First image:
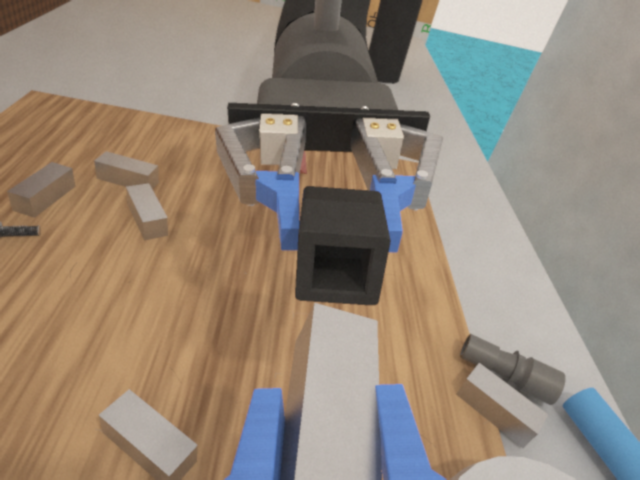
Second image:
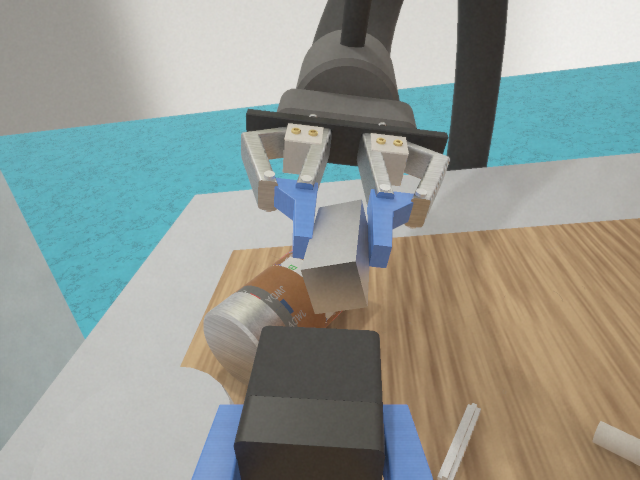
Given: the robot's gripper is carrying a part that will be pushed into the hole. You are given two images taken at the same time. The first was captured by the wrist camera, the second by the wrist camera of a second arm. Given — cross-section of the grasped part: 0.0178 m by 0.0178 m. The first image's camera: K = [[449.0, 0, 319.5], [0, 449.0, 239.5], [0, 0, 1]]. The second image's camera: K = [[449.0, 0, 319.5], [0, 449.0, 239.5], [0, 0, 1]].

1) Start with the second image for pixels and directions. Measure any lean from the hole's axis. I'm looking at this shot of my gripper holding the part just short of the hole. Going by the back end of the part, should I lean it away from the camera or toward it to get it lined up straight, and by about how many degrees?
Toward the camera, 6°
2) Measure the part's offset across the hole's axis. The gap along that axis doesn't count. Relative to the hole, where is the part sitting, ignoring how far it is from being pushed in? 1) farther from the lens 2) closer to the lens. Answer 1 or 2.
2
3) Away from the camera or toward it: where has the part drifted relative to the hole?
Toward it
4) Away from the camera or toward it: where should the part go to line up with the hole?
Away from it
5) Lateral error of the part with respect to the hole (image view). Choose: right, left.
Right
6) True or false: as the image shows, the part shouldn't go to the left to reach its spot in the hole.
False
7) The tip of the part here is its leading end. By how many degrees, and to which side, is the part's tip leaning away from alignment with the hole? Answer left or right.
3 degrees, left
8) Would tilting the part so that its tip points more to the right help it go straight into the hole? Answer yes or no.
yes
